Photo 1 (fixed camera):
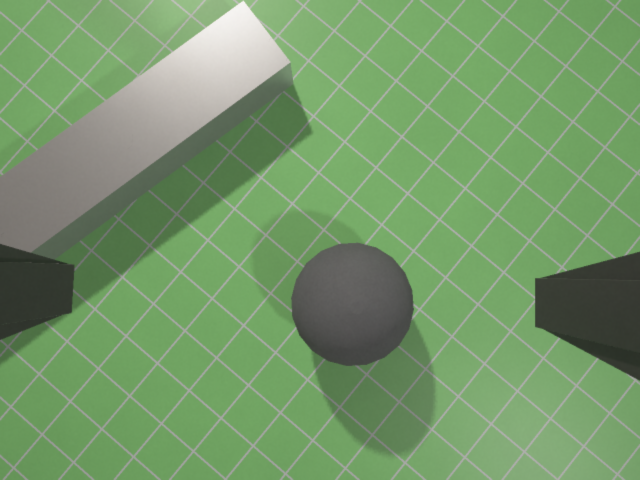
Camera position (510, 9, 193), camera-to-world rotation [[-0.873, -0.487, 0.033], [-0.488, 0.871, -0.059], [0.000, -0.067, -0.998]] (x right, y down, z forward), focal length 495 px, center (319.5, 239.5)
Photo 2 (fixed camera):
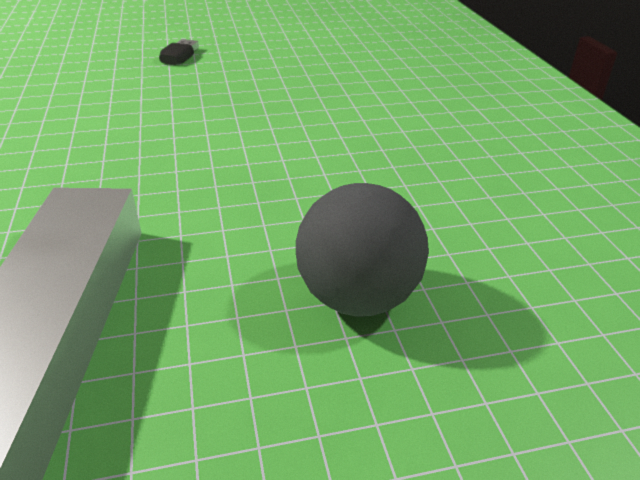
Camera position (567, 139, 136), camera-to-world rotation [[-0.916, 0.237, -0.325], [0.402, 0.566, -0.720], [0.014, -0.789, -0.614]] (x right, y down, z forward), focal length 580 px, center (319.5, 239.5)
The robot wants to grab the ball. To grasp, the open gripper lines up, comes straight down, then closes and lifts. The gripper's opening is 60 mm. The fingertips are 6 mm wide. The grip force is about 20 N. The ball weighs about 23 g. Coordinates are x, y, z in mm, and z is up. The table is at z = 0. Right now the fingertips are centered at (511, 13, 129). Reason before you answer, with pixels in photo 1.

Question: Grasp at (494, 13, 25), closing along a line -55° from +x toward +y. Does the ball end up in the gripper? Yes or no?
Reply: Open fingertips: (347, 217) and (365, 395)
Their height above the table: 25 mm
Way in: clear.
The fingers overlap it by 17 mm from their tips.
Width at the pads: 40 mm
Once gripped, the pads press on it about 10° from head-on.
Weight: about 23 g
Center of mass: (352, 303), 1 mm horizontally from the middle of where it's gripped
The pads can hold that.
Answer: Yes
